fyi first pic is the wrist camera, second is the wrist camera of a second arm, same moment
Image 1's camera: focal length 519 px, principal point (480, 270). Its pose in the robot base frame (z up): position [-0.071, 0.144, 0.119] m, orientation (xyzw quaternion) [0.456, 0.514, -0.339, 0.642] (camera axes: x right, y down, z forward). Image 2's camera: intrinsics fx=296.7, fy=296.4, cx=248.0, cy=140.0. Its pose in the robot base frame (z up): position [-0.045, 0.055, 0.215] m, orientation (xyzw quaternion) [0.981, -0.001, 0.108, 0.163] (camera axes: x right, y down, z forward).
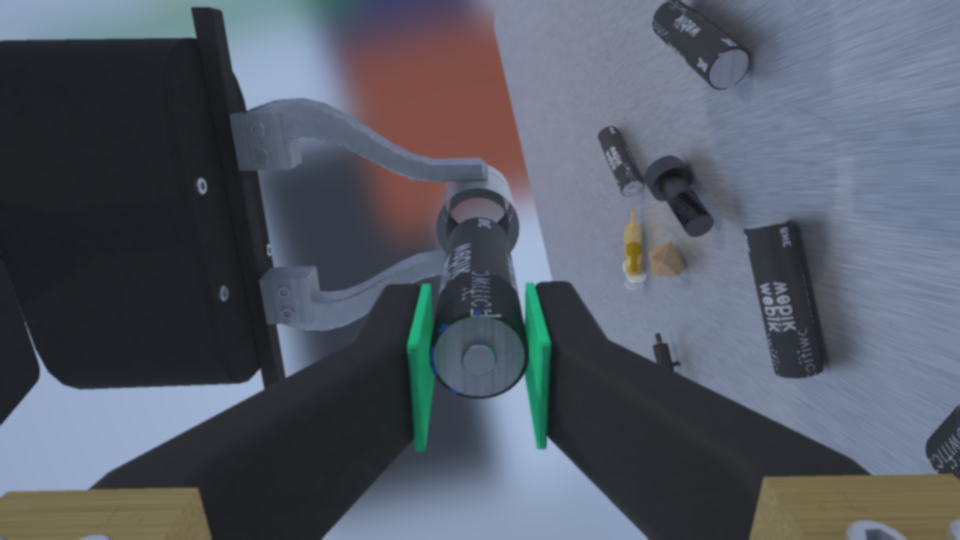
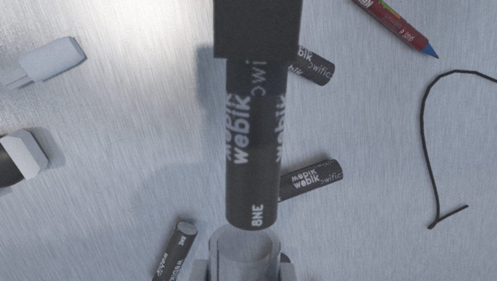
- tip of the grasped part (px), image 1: (478, 246)
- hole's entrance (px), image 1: (477, 229)
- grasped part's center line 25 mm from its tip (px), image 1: (478, 277)
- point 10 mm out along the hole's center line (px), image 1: (478, 238)
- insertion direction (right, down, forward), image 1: [-0.01, -0.36, 0.93]
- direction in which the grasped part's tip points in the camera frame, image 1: [0.00, -0.35, 0.94]
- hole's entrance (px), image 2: (244, 242)
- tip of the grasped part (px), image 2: (251, 215)
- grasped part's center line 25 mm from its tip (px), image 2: (253, 150)
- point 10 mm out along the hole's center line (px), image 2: (245, 219)
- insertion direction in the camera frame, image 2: [-0.04, 0.94, 0.34]
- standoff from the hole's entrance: 11.8 mm
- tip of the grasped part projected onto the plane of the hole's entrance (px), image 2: (249, 242)
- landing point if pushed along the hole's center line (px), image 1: (478, 234)
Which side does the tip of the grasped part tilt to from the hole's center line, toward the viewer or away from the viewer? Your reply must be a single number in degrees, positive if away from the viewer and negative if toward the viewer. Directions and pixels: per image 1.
0.5
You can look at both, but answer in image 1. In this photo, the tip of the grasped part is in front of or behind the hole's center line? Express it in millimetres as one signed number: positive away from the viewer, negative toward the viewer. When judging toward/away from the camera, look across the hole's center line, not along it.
1.9
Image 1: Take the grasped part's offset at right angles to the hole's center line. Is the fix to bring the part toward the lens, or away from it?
Toward the lens, 1.9 mm.
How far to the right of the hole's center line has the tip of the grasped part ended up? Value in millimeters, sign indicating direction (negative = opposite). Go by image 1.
0.0
